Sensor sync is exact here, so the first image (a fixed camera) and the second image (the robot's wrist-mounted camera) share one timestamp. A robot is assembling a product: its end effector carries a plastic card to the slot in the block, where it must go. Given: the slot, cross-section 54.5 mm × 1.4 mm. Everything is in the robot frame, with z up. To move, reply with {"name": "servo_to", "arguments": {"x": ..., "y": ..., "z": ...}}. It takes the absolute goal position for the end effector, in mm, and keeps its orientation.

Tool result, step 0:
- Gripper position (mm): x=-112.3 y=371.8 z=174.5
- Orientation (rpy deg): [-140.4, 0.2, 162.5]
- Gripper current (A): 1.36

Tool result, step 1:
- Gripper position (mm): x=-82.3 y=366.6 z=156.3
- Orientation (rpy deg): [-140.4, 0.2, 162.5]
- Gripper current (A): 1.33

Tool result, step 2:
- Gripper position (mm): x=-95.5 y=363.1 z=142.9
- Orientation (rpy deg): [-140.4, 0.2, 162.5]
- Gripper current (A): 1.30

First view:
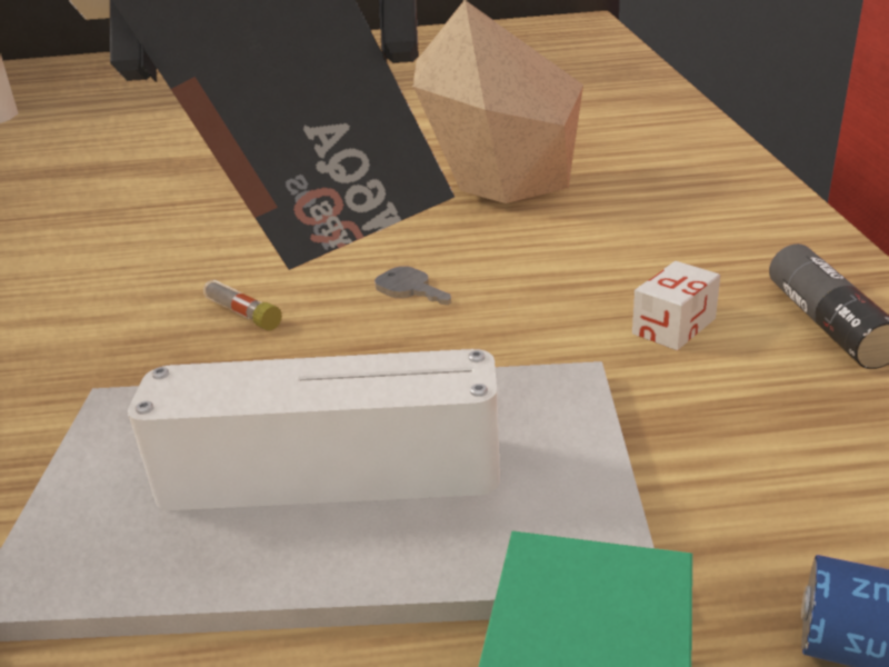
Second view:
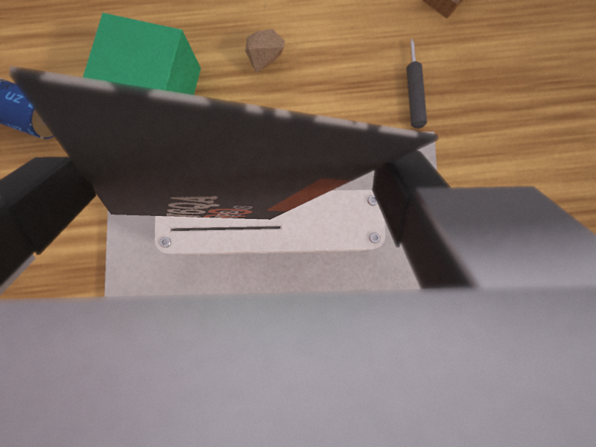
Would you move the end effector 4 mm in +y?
{"name": "servo_to", "arguments": {"x": -95.5, "y": 367.1, "z": 142.9}}
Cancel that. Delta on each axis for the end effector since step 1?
x=-13.2 y=-3.5 z=-13.4
